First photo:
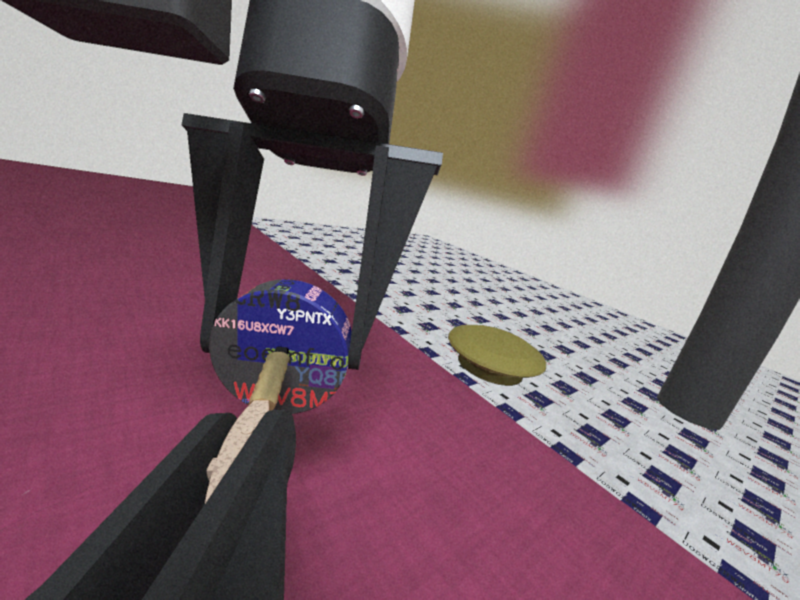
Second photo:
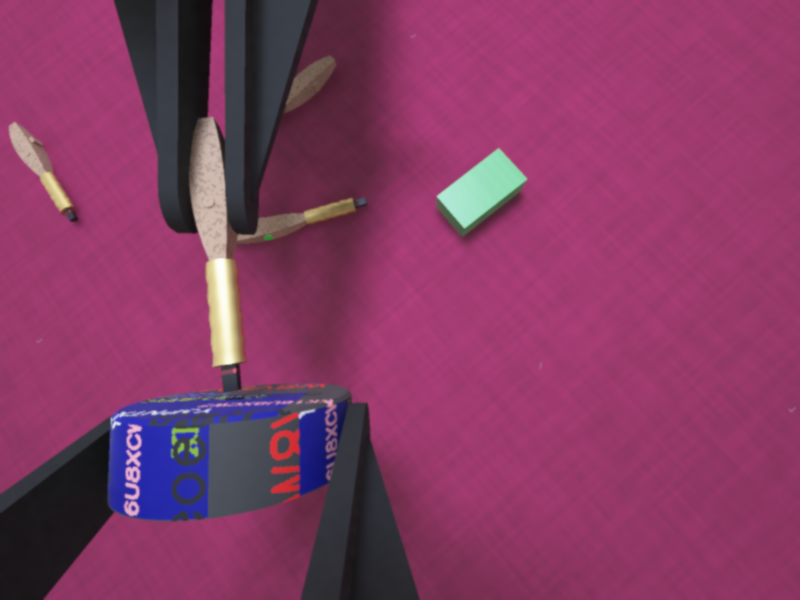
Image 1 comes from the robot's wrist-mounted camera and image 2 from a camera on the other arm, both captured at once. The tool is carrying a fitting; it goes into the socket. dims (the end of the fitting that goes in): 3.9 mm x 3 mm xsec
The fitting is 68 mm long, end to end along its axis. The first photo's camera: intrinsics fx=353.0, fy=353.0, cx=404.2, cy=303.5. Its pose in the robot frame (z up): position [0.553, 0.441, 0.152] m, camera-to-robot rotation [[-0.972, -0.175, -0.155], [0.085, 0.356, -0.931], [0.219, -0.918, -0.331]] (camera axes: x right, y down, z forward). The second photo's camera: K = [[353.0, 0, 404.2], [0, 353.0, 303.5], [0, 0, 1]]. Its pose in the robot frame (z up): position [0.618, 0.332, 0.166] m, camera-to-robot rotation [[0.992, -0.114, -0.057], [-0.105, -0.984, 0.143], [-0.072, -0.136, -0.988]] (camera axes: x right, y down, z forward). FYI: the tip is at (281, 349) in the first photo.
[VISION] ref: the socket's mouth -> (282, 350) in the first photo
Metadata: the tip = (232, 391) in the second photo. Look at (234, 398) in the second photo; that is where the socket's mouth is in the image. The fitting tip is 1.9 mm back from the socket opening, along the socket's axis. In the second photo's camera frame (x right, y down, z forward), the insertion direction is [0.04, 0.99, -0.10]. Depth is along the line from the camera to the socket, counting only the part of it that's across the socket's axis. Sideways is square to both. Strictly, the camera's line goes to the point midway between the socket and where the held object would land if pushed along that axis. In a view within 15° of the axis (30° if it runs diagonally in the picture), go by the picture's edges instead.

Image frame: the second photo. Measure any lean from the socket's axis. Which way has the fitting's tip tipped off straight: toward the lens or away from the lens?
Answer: Toward the lens, by 6.9°.
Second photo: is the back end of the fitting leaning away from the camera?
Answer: yes
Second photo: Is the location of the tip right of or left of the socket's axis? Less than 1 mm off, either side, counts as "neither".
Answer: neither
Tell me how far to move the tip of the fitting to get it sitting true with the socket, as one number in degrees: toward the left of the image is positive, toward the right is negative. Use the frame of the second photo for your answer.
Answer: 5.2°
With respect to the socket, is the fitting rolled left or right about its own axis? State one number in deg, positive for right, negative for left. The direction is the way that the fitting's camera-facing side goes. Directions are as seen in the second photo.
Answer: 2.6
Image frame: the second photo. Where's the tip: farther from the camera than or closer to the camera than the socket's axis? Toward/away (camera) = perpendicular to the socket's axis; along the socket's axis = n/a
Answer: closer
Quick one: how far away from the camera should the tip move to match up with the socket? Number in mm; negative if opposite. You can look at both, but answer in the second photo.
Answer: 1.1
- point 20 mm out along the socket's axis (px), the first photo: (262, 378)
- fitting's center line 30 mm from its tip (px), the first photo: (262, 404)
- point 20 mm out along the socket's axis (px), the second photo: (235, 311)
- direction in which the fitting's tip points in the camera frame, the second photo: [0.17, 0.97, -0.16]
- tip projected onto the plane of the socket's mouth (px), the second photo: (232, 399)
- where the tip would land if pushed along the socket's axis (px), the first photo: (282, 347)
